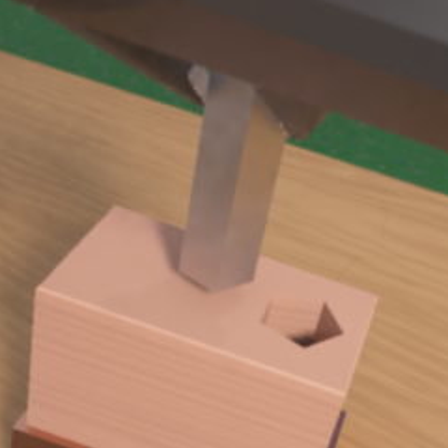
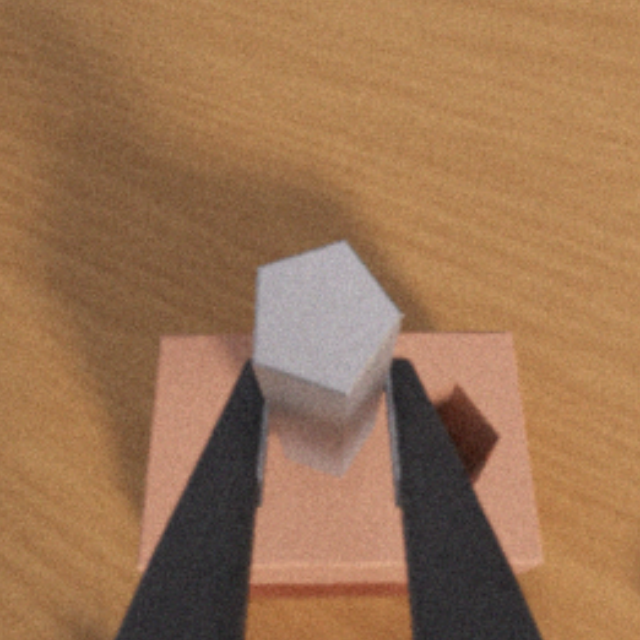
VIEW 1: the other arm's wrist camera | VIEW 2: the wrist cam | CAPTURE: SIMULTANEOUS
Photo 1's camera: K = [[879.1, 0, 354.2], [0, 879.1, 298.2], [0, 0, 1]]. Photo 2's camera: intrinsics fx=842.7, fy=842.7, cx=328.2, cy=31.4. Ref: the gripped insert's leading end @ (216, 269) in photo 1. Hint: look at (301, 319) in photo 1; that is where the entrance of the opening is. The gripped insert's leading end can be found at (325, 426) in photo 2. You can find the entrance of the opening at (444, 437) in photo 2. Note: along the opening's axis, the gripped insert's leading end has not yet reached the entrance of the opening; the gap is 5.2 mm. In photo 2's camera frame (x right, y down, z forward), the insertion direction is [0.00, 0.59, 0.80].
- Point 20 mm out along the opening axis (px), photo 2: (455, 416)
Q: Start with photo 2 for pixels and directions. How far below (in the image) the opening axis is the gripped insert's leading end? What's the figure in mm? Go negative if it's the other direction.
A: -1.1
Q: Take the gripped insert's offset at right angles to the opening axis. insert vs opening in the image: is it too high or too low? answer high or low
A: high
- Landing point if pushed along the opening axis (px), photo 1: (213, 284)
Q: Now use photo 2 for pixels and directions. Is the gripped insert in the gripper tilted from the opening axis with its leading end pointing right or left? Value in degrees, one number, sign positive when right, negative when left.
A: 0
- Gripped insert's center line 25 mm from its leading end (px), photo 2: (325, 405)
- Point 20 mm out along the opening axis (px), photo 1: (319, 259)
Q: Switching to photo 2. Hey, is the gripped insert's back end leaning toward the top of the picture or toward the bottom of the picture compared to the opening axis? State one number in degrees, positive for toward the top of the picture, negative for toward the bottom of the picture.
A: -3
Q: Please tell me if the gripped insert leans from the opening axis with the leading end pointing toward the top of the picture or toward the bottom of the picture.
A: Up
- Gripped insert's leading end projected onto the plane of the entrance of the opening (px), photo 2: (326, 432)
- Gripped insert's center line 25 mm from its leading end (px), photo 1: (231, 193)
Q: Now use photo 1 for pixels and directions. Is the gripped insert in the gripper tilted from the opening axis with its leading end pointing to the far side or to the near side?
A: Far side
